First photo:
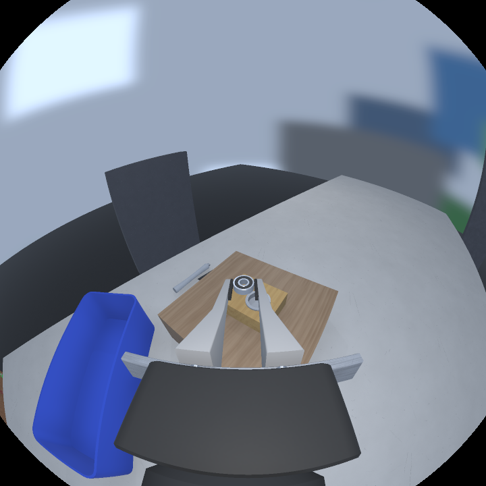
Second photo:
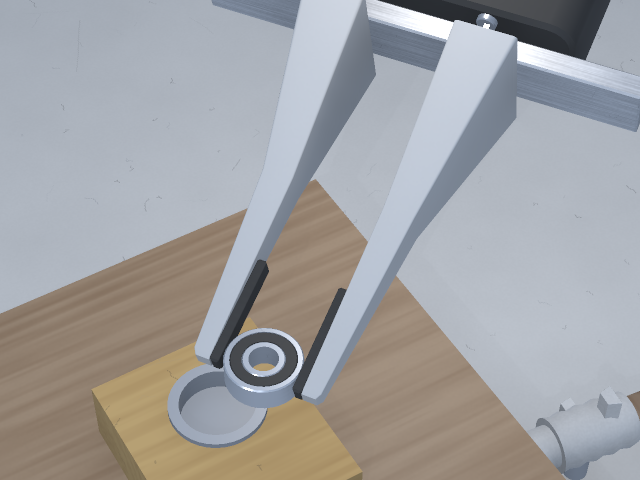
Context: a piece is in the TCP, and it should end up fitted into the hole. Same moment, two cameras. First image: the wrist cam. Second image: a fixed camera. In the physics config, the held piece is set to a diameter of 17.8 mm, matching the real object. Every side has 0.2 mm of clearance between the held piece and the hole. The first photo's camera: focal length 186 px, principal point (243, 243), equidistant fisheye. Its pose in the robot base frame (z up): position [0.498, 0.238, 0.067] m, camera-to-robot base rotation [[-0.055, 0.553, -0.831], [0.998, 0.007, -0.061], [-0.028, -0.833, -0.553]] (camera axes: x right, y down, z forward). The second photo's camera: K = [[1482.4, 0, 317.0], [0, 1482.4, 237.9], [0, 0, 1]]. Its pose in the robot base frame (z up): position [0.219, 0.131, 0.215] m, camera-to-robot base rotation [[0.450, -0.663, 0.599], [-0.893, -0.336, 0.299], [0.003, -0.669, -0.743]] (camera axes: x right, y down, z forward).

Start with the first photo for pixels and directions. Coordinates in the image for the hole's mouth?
(258, 299)
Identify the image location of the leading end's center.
(243, 287)
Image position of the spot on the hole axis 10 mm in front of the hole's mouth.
(258, 292)
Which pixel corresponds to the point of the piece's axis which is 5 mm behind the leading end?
(243, 283)
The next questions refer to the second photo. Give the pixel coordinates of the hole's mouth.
(217, 402)
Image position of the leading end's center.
(264, 375)
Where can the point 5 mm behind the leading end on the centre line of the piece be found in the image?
(263, 361)
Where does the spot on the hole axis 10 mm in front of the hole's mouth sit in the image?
(215, 376)
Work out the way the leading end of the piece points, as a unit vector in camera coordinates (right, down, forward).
[0.00, 0.67, 0.74]
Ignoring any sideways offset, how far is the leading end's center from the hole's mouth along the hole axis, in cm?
1.76 cm
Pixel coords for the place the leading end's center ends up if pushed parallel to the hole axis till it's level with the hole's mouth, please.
(266, 421)
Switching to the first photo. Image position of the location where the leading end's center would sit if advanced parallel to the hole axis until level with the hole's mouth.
(244, 300)
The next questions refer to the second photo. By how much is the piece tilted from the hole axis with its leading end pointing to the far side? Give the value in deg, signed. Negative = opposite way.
0.0
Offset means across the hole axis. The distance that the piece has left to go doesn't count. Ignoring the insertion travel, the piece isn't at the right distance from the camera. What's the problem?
It's too close to the camera.
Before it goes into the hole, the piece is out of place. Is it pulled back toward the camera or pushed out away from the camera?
Pulled back
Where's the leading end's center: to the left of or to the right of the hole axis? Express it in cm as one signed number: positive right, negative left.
1.10
